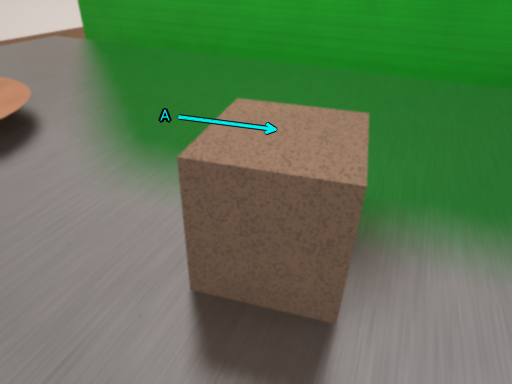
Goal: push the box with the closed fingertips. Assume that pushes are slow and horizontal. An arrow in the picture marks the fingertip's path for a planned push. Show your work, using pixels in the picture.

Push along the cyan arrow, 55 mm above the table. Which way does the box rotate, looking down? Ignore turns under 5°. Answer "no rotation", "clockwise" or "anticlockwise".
Center of mass: [281, 199]
Path: [179, 117] to [274, 129]
Looking along the push, its line passes 36 mm left of the center of mass.
Pushing on the left turns it clockwise.
Answer: clockwise
